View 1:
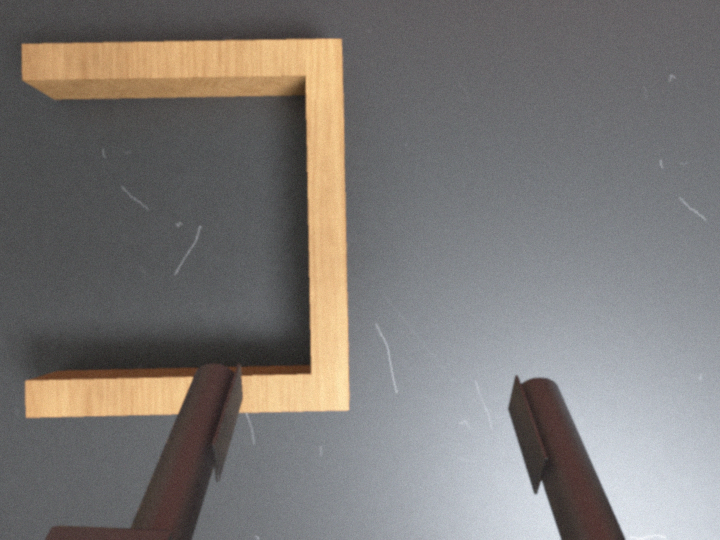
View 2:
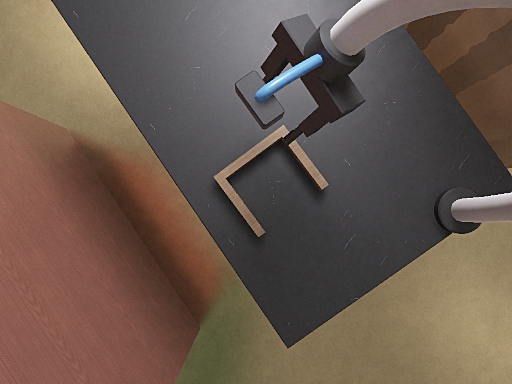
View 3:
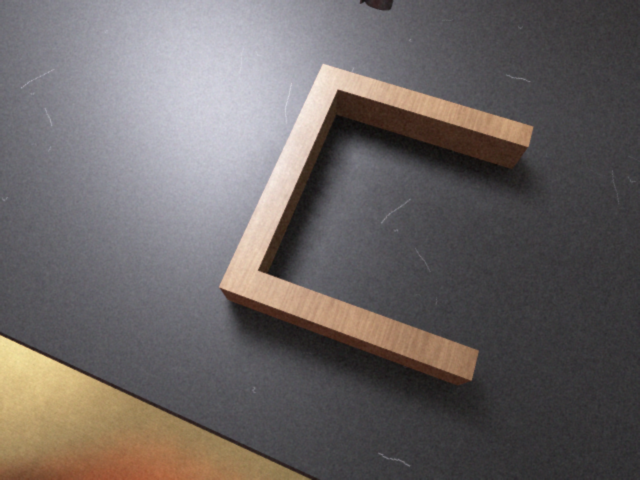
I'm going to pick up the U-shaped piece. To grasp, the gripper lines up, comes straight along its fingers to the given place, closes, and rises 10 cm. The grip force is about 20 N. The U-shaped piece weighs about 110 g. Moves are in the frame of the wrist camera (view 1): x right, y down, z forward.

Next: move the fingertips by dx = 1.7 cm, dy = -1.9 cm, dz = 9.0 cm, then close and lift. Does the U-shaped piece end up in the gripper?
No

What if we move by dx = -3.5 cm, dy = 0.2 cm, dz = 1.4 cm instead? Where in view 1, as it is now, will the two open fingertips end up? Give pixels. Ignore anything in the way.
[141, 379] and [390, 389]

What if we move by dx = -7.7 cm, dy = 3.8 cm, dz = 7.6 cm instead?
[100, 433] and [286, 440]

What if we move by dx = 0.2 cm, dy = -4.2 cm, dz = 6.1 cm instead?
[278, 247] and [475, 255]

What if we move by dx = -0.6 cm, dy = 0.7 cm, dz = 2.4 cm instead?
[238, 386] and [474, 396]
